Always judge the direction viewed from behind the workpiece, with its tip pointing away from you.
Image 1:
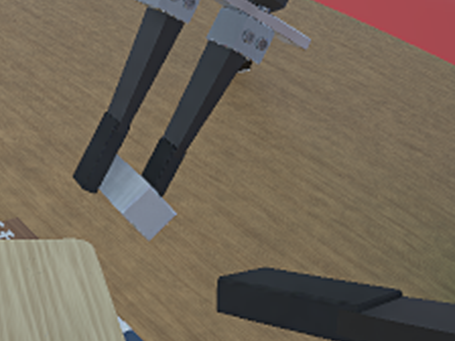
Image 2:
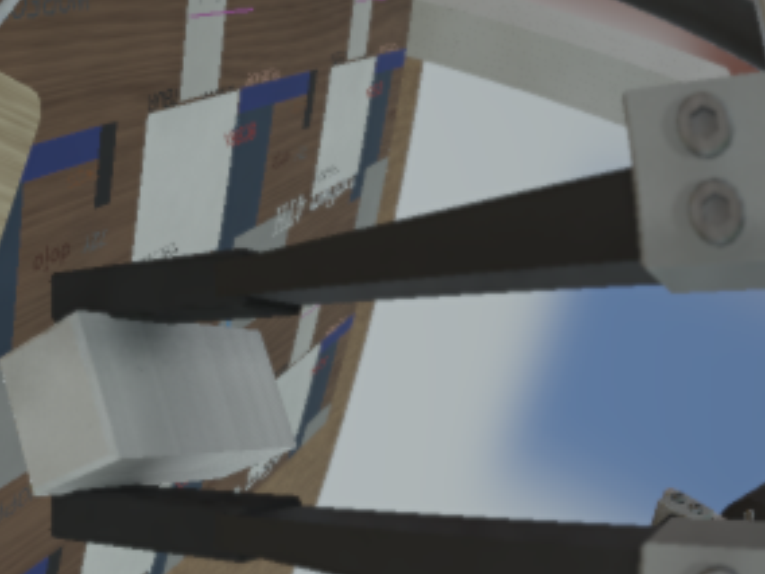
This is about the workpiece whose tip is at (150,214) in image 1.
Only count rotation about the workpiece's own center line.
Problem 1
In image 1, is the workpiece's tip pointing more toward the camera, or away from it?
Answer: toward
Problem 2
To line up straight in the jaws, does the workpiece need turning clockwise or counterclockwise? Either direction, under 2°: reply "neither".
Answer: clockwise
